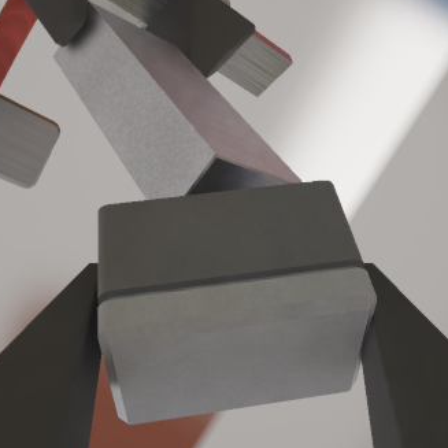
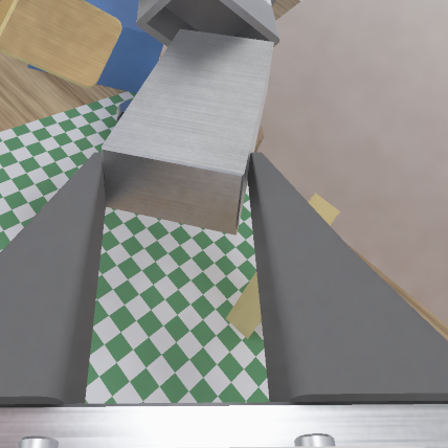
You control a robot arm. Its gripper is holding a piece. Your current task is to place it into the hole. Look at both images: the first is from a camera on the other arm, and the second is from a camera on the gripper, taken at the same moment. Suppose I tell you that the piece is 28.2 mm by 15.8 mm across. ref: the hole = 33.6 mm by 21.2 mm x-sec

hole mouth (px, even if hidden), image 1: (219, 244)
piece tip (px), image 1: (242, 207)
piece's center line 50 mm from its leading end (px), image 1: (135, 73)
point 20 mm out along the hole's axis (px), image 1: (204, 166)
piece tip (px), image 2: (224, 58)
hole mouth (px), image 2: (209, 32)
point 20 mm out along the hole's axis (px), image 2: (212, 76)
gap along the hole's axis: 8.3 mm
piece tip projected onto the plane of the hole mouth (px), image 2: (222, 41)
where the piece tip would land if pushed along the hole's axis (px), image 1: (250, 241)

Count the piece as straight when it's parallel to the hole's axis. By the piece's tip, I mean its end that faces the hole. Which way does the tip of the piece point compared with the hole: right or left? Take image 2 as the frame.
Right

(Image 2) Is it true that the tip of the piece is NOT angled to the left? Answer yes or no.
yes

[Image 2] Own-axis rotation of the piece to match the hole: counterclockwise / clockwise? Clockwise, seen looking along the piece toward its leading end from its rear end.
clockwise

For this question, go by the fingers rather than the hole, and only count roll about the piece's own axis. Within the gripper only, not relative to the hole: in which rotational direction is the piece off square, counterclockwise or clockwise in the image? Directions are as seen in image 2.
Clockwise

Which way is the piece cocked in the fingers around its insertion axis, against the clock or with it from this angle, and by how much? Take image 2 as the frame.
With the clock, 2°

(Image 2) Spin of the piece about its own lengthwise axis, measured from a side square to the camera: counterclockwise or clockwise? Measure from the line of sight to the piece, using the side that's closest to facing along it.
counterclockwise

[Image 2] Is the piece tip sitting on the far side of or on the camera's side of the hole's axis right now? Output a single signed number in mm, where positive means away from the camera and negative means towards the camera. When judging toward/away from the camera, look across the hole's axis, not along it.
4.0

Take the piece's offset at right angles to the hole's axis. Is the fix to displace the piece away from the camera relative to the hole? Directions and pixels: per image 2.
No

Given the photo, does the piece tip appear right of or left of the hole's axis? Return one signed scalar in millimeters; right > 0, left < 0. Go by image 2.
3.9

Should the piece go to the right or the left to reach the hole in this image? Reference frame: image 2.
The left

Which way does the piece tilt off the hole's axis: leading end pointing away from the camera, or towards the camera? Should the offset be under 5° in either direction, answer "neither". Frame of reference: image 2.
away

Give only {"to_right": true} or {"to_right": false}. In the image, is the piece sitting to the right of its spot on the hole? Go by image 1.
{"to_right": true}

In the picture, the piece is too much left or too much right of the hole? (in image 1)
Too much right
